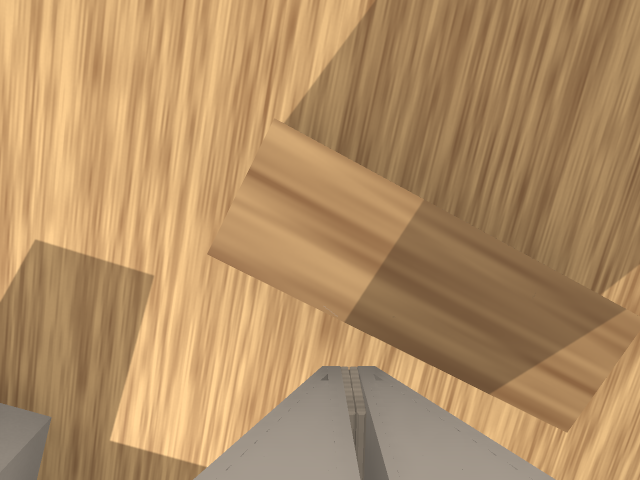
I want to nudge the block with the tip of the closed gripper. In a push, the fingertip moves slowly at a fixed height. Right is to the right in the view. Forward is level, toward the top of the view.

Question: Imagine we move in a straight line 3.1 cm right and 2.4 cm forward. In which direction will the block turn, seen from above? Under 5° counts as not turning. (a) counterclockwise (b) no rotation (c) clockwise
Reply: a
